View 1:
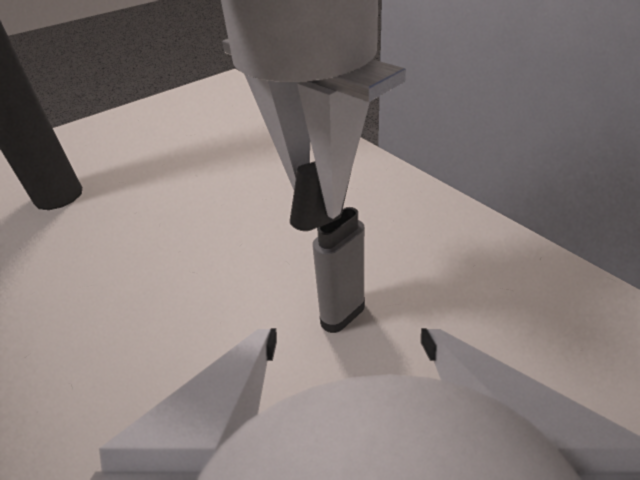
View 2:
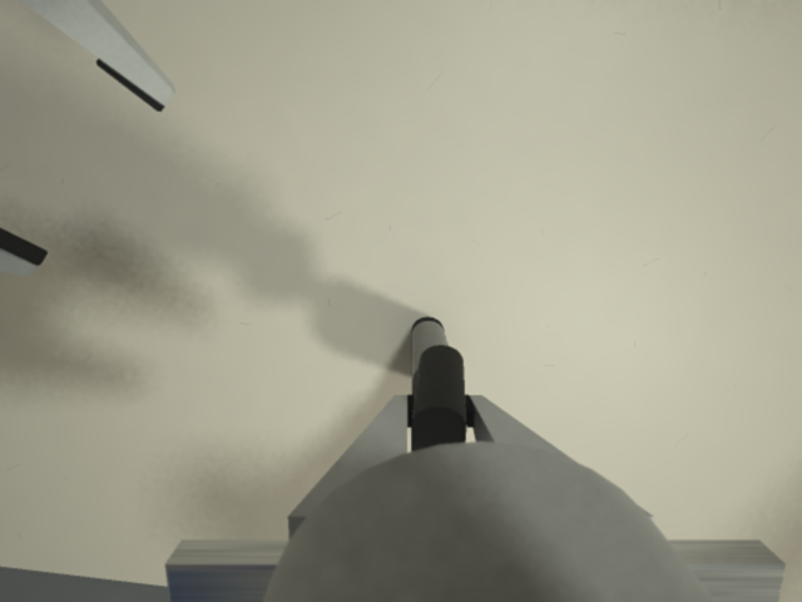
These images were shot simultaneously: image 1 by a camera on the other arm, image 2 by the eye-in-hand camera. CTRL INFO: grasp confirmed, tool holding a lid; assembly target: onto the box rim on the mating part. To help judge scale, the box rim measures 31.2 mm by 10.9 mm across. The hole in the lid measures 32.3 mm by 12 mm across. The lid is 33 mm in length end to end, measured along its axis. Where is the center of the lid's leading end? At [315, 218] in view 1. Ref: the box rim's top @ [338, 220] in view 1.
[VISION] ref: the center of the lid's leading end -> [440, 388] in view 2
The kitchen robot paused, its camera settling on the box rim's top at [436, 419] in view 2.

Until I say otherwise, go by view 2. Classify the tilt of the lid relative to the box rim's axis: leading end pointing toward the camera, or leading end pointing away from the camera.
toward

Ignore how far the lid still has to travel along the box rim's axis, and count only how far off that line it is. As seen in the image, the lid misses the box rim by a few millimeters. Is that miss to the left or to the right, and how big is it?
To the right, 3.0 mm

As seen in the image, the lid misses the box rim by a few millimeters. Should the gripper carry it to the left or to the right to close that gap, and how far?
To the left, 3.0 mm

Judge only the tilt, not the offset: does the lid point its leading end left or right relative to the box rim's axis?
right

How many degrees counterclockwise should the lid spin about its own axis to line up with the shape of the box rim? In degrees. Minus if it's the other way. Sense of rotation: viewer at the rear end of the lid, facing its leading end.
1

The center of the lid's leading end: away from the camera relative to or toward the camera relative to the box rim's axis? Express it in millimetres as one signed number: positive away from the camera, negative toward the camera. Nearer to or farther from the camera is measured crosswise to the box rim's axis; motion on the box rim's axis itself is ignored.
-17.3

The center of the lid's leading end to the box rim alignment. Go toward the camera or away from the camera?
away
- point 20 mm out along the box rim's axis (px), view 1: [336, 193]
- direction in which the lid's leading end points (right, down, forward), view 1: [-0.16, 0.80, 0.58]
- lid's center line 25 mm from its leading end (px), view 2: [438, 438]
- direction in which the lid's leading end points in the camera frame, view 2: [0.08, -0.43, 0.90]
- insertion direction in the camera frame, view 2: [0.00, -0.20, 0.98]
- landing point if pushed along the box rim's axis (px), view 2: [438, 376]
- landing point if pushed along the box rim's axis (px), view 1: [317, 234]

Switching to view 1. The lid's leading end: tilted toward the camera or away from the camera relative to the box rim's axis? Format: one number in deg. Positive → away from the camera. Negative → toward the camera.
-6

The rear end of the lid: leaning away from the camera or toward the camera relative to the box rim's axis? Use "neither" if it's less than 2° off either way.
away

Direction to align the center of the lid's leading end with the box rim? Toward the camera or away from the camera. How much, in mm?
away, 11.9 mm
